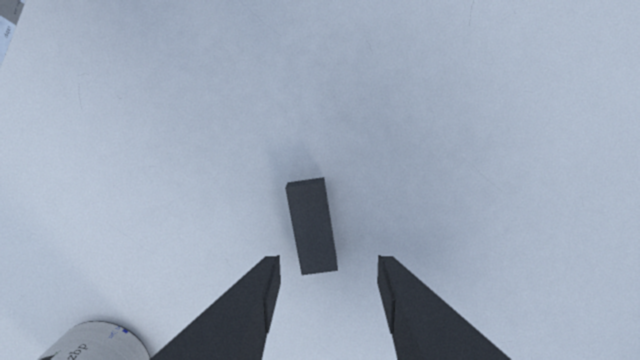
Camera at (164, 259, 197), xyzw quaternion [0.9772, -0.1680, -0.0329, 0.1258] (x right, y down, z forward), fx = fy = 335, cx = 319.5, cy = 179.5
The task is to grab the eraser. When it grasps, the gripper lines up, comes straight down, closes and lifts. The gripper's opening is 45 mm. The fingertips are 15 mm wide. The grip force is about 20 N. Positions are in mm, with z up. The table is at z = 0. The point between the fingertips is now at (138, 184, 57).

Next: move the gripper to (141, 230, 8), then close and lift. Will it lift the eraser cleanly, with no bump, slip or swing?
No.

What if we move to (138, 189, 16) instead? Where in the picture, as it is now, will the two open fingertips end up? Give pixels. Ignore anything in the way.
(287, 224) and (364, 224)

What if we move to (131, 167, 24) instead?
(286, 267) and (364, 267)

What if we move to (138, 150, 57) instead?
(305, 327) and (397, 327)

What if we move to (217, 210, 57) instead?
(429, 161) and (537, 160)

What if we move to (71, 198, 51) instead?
(145, 276) and (235, 276)

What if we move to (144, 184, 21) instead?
(298, 233) and (377, 233)
